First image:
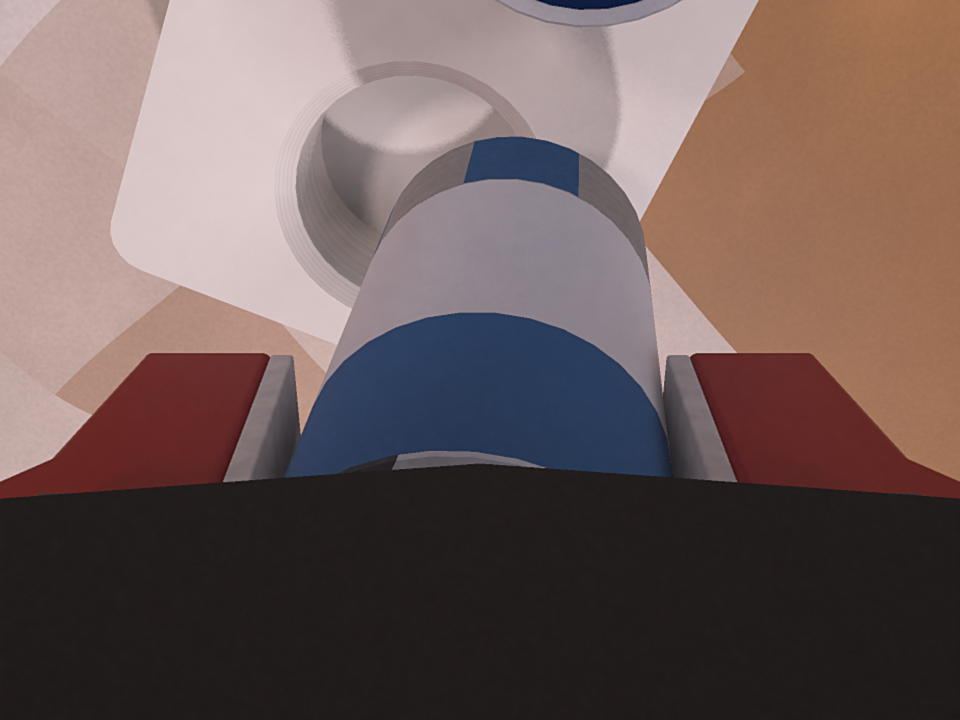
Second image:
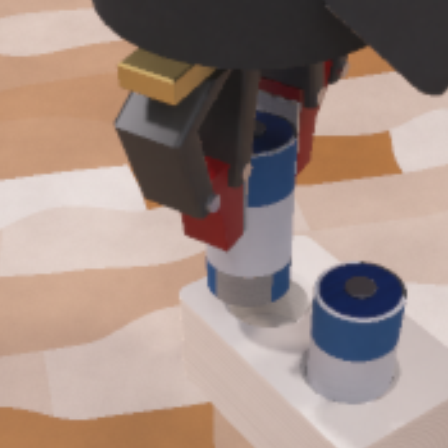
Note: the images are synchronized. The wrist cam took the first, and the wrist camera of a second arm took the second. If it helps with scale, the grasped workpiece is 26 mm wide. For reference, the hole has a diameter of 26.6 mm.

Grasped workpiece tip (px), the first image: (513, 261)
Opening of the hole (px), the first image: (412, 201)
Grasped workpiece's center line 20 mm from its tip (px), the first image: (499, 366)
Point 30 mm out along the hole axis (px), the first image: (381, 326)
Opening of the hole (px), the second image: (268, 296)
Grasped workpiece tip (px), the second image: (248, 282)
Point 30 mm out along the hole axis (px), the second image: (271, 220)
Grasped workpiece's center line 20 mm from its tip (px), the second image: (249, 226)
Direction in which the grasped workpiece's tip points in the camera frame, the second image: [0.02, 0.69, 0.73]
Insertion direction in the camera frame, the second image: [0.02, 0.64, 0.77]
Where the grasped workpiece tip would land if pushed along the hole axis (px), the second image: (248, 314)
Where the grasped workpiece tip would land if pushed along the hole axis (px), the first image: (514, 212)
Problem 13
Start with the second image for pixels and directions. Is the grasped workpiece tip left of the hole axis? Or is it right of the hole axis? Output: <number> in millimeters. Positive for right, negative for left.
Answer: -6.5
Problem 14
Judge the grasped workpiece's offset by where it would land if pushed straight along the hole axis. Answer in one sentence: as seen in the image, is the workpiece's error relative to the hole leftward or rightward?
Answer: Its error is leftward.
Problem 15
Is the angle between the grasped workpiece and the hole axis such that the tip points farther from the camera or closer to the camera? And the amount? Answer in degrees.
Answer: 4° closer
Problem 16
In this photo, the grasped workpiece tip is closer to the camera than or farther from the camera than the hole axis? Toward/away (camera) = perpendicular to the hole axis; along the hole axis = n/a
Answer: Closer
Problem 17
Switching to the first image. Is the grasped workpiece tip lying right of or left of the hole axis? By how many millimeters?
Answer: 11.2 mm right
